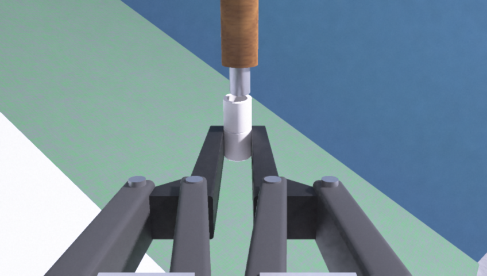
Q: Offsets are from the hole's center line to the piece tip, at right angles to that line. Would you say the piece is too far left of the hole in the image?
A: No
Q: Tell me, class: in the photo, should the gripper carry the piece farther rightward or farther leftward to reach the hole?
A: It should carry it farther leftward.
